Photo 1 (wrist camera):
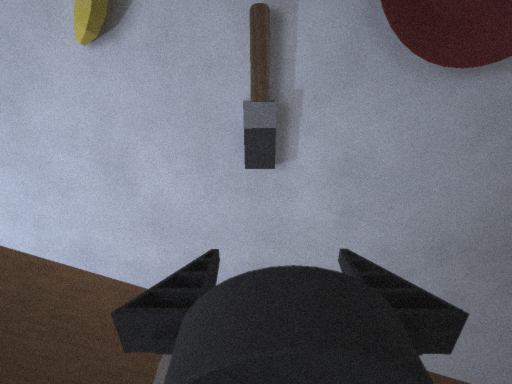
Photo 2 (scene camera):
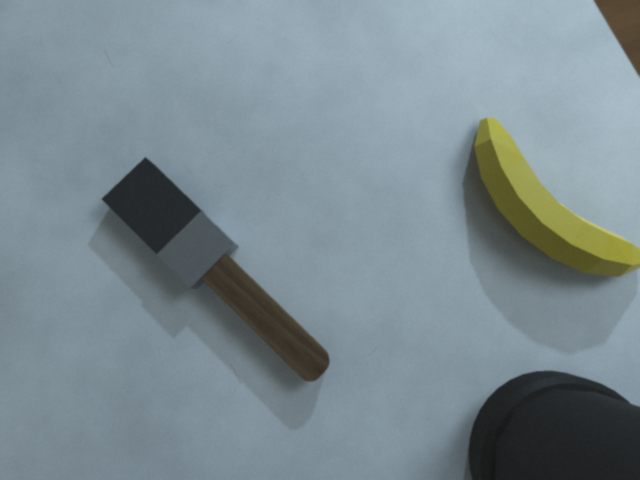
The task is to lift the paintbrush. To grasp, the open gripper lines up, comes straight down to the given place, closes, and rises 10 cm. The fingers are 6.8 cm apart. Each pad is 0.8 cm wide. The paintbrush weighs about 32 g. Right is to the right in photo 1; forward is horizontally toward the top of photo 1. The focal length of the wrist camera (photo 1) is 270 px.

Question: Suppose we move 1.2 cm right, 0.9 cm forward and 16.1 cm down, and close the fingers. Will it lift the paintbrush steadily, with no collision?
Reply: No.

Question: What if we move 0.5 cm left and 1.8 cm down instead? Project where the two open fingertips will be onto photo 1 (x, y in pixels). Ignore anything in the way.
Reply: (215, 236) and (322, 235)

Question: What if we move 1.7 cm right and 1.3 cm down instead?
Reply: (250, 241) and (361, 240)

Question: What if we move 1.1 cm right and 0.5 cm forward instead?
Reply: (238, 248) and (360, 248)

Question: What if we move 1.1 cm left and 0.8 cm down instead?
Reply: (203, 246) and (317, 245)

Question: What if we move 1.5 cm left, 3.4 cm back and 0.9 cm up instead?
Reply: (196, 309) and (310, 309)

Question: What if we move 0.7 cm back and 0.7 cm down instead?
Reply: (221, 256) and (334, 256)

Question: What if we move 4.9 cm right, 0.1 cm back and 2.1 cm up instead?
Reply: (311, 283) and (448, 283)
